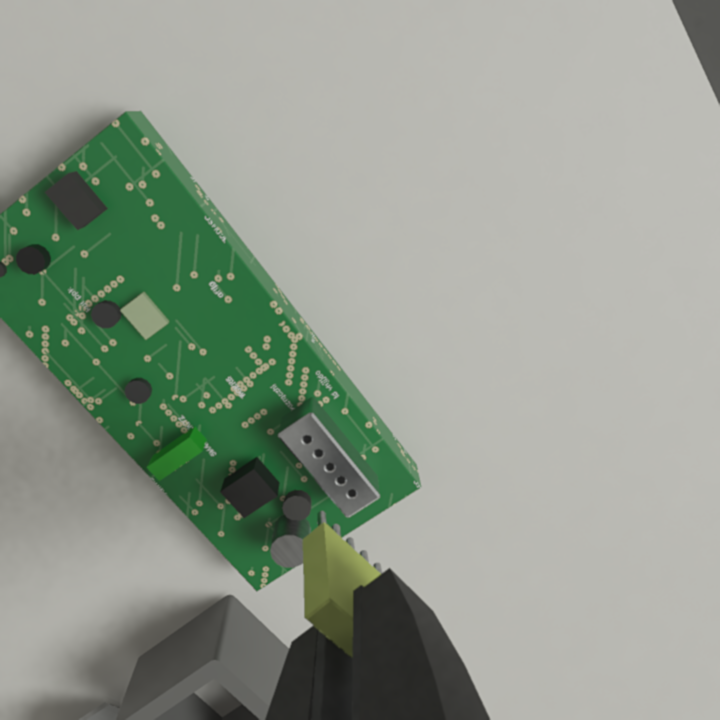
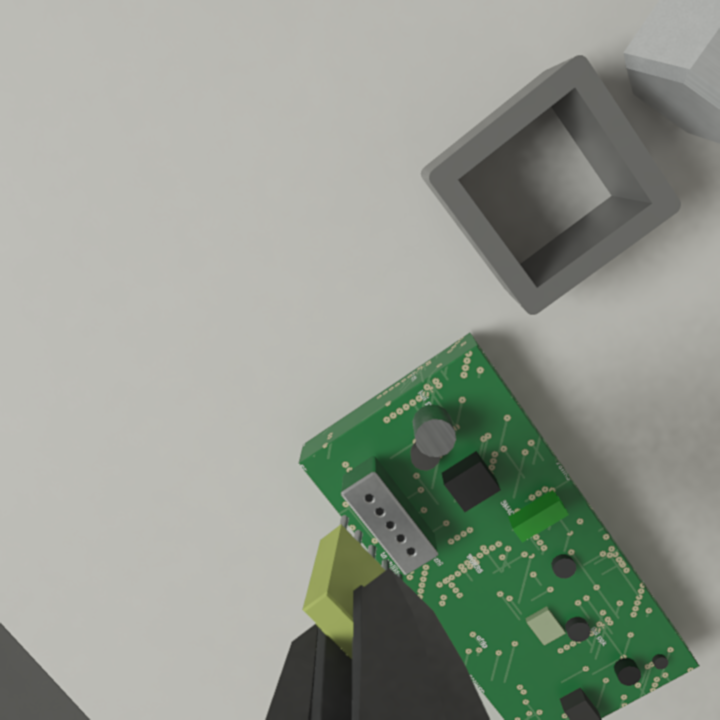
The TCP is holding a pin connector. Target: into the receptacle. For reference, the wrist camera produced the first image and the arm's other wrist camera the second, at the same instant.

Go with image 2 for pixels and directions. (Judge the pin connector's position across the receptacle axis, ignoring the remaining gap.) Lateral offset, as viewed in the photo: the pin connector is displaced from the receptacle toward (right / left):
Left

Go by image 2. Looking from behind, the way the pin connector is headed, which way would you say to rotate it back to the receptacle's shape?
Clockwise.

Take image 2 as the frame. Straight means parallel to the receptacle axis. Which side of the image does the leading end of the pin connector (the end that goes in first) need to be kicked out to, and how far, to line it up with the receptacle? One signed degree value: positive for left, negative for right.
4°

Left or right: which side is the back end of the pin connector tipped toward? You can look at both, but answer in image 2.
Left

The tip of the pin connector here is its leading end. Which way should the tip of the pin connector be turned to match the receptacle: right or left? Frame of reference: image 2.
Left

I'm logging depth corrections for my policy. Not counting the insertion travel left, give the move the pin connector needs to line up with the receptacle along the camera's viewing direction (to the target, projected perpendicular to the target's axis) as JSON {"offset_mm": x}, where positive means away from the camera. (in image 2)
{"offset_mm": 5.1}
